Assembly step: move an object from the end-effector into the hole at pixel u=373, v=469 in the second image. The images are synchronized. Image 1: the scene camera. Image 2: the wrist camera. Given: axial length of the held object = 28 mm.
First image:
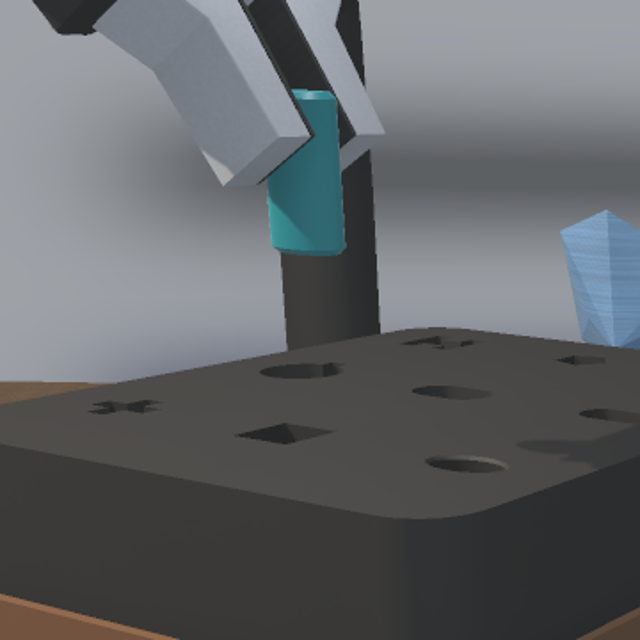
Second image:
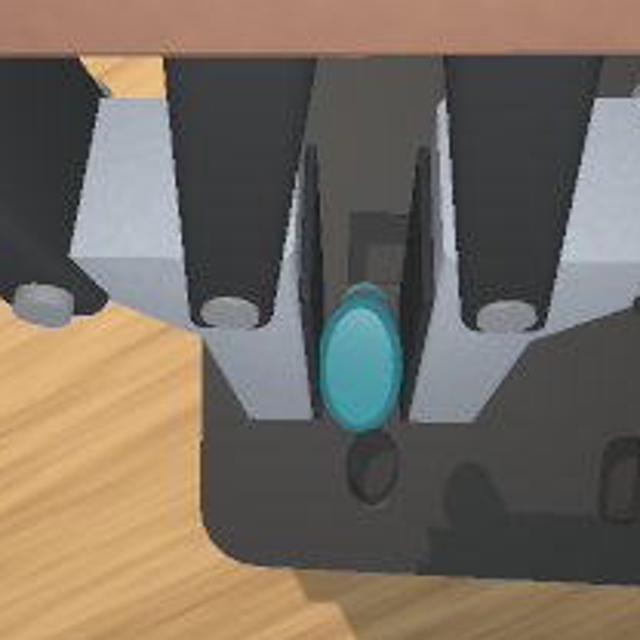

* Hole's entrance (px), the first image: (466, 463)
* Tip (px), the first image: (308, 251)
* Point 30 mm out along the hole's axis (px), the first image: (461, 295)
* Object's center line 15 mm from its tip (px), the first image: (302, 166)
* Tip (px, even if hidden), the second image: (364, 333)
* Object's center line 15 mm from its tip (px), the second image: (362, 349)
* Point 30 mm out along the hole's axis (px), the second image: (378, 525)
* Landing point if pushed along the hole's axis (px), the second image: (361, 311)
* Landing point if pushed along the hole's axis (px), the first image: (319, 445)
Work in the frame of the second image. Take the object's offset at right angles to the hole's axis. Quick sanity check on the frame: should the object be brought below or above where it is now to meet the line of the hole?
Below
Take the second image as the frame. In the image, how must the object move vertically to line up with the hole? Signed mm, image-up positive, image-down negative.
-31.5 mm
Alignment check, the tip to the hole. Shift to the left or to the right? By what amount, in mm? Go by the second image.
Right, 2.5 mm
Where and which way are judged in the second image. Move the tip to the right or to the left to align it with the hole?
Right
